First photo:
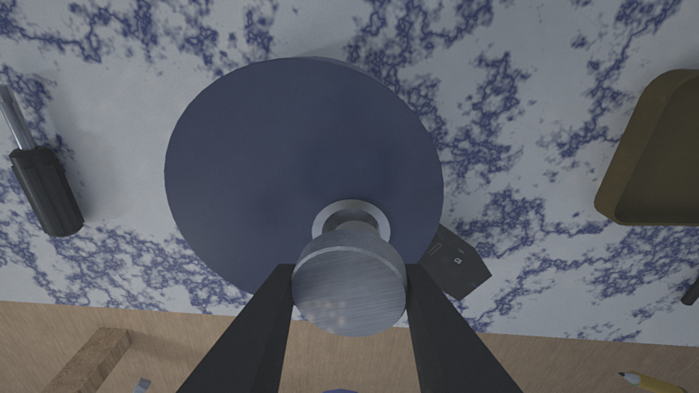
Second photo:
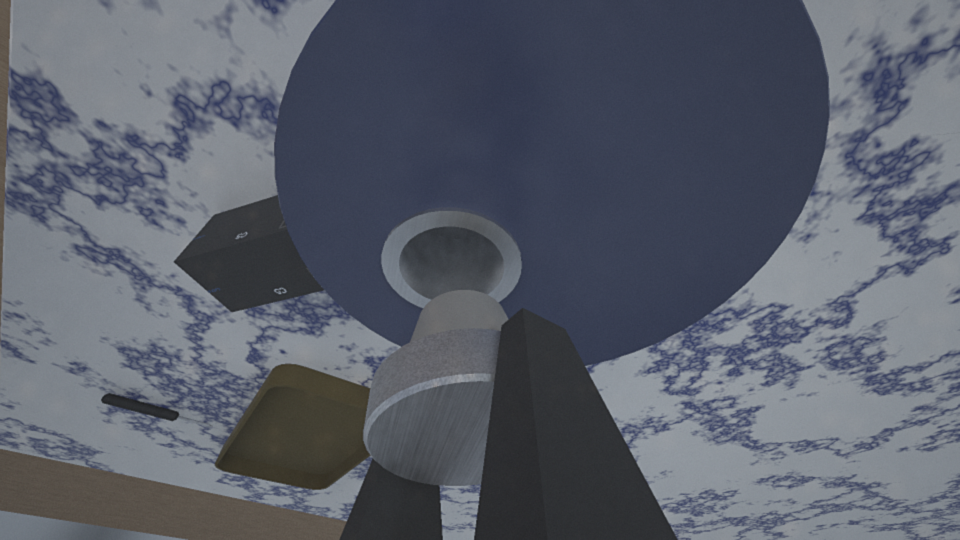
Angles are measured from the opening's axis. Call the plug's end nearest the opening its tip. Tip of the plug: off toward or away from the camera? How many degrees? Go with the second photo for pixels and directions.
Away, 5°
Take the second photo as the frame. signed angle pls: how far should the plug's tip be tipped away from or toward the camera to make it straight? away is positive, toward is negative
-5°
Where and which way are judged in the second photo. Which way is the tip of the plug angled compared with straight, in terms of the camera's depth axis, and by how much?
Away from the camera, 5°
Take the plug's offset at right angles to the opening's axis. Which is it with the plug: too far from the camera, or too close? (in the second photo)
Too far from the camera, 5.6 mm.
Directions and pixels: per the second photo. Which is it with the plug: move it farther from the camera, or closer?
Move it closer to the camera, 5.6 mm.
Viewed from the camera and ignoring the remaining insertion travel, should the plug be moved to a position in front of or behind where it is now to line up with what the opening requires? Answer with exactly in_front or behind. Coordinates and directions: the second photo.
in_front
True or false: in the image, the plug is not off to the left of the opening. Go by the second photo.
True
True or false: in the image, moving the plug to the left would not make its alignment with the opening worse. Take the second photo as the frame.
True
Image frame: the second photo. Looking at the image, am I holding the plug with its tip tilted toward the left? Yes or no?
Yes
